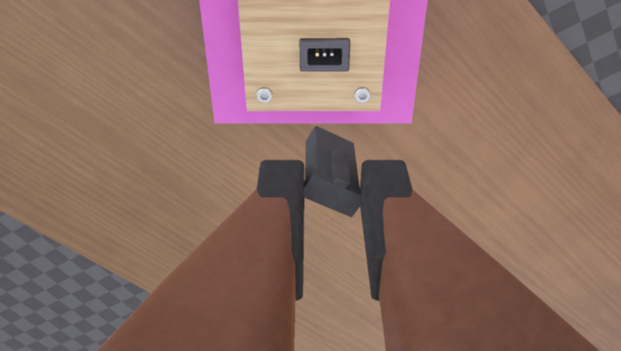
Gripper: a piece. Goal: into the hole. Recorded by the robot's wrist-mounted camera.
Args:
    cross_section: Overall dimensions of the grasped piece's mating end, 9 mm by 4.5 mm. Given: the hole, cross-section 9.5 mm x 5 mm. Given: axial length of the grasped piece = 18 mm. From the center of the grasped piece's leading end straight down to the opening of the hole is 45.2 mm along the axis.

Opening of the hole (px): (324, 56)
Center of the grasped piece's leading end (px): (329, 142)
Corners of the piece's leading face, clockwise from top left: (315, 124), (354, 142), (343, 159), (304, 141)
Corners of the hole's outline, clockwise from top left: (307, 48), (342, 48), (341, 65), (307, 65)
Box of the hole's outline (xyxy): [307, 48, 342, 65]
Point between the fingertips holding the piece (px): (332, 181)
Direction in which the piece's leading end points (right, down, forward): [0.00, -0.57, 0.82]
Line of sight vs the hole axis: 24°
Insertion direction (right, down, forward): [0.00, -0.59, 0.80]
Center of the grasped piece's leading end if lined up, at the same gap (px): (330, 148)
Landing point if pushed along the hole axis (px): (324, 51)
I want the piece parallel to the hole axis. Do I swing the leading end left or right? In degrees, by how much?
0°
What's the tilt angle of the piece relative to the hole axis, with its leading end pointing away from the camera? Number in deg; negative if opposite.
1
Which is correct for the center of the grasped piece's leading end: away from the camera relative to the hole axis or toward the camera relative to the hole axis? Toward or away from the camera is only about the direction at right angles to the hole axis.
Toward
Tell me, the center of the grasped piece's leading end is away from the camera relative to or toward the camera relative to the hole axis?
Toward
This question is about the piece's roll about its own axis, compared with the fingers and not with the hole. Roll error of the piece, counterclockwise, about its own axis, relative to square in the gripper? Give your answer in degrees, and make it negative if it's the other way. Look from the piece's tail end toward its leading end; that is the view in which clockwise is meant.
-28
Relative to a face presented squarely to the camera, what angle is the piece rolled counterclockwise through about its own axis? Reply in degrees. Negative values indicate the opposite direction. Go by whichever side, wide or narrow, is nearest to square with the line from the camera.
-32
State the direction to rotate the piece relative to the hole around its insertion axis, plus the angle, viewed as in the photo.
counterclockwise, 28°
